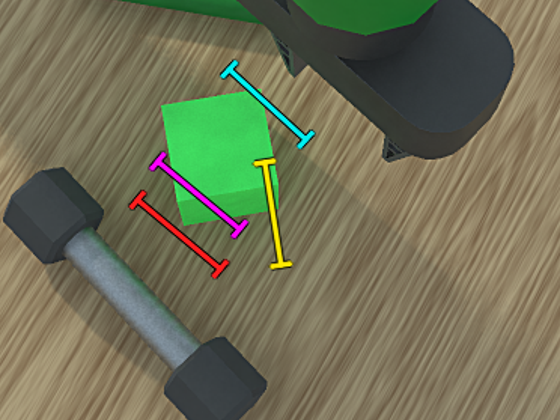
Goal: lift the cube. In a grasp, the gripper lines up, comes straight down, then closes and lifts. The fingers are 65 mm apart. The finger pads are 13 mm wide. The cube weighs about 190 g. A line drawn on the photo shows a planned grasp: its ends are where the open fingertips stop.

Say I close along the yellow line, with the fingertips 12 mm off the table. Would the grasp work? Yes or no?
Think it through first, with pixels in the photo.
Open fingertips: (264, 162) and (281, 265)
Way in: a finger hits the cube at (268, 131).
Answer: No
